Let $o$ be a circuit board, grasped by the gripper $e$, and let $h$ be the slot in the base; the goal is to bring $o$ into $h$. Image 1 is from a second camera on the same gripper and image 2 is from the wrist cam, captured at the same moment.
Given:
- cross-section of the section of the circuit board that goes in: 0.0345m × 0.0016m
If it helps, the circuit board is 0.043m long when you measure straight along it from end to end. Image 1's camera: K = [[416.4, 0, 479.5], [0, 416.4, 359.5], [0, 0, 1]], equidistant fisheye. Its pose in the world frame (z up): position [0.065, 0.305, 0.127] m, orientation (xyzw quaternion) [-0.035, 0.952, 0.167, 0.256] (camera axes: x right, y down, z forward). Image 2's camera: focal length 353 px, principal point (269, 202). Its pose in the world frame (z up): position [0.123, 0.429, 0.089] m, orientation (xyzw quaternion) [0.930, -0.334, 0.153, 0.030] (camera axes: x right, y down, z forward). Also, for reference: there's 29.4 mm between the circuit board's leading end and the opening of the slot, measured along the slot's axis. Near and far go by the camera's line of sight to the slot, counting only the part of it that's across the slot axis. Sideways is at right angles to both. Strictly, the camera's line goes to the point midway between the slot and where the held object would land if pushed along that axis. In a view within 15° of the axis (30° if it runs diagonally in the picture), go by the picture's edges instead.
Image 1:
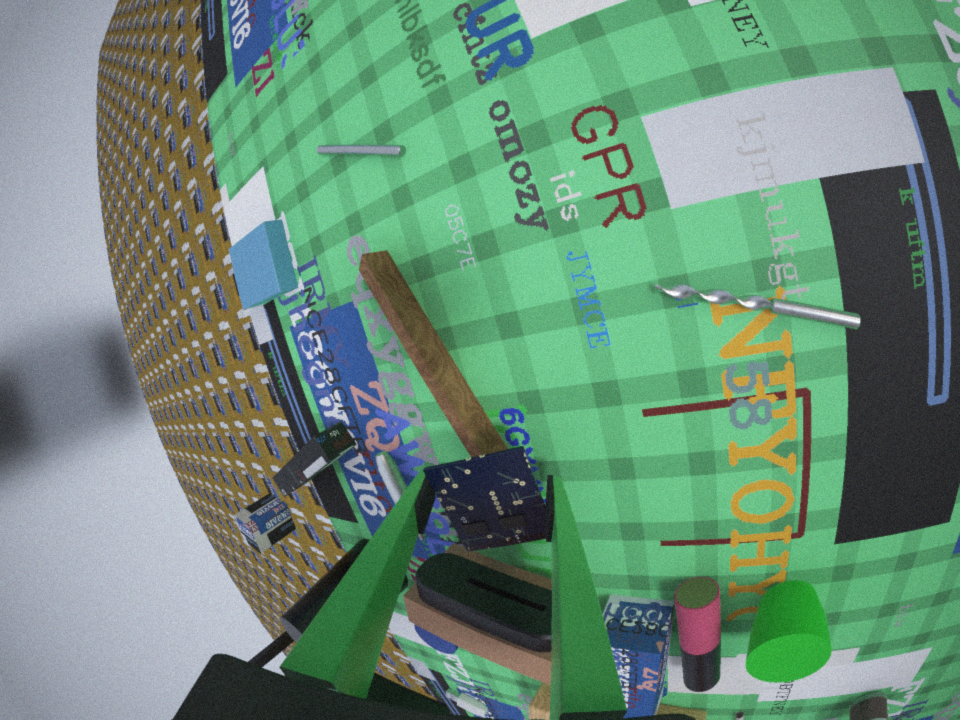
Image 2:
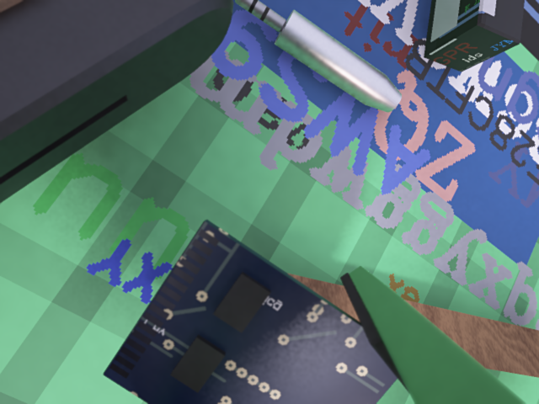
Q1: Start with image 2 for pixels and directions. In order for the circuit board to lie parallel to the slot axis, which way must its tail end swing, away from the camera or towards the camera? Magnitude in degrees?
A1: away, 13 degrees
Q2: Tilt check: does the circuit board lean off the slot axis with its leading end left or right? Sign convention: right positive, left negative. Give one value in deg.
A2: -13
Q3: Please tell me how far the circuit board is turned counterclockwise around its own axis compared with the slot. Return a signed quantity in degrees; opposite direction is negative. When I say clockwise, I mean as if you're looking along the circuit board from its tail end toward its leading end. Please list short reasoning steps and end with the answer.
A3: Across its leading end, its midline runs from (104, 371) to (205, 219)
Matched to the slot, that would run from (87, 391) to (209, 218)
So it's rolled about 23° counterclockwise
=> 23
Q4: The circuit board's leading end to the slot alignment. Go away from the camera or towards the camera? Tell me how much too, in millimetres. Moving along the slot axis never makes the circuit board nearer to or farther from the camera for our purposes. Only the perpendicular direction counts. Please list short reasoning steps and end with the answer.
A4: Image 2: leading end at (152, 299), slot at (30, 161)
Image 1: leading end at (510, 544), slot at (505, 594)
Let g be the gap along the axis, d the offset away from image 2's camera, and s the offset to the right in image 2
s ≈ -0.3 mm
In image 2 it looks 28.8 mm out along the axis: 0.96 g + 0.29 d = 28.8
In image 1 it looks 1.6 mm across the axis (right is positive): 0.56 d - 0.83 s = 1.6
Solving: g = 29.3 mm, d = 2.4 mm
=> towards, 2.4 mm
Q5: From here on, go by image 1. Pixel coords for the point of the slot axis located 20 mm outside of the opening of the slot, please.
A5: (506, 563)
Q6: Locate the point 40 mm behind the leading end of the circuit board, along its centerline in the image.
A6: (474, 464)
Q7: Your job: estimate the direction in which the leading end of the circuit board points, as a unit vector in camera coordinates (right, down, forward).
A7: [0.34, 0.88, 0.34]
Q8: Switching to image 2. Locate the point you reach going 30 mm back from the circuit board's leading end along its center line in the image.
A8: (293, 391)
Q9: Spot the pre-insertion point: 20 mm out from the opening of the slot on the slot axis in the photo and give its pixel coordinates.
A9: (117, 257)
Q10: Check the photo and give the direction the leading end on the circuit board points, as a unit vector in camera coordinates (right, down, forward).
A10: [-0.83, -0.56, -0.04]
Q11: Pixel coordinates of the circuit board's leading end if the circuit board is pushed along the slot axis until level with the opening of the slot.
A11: (31, 165)
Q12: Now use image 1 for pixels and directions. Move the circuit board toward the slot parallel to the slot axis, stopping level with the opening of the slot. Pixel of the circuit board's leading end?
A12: (509, 591)
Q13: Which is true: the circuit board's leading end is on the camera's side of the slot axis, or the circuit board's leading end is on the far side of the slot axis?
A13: far side
